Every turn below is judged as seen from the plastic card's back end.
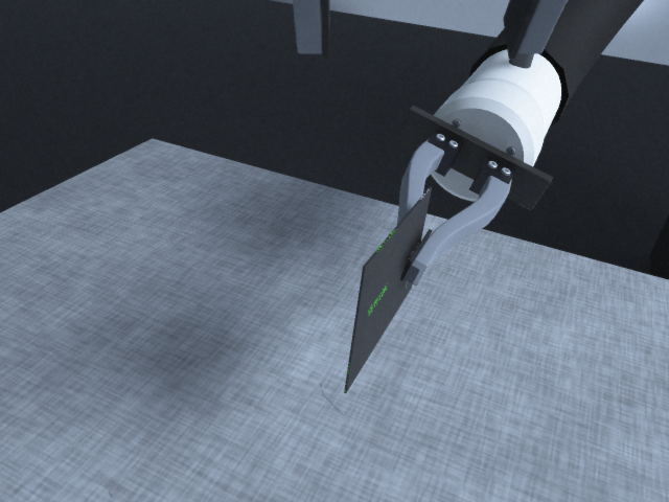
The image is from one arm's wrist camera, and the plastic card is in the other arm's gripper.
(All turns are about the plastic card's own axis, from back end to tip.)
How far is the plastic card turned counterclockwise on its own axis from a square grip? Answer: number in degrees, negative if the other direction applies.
-15
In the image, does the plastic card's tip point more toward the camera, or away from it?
Toward
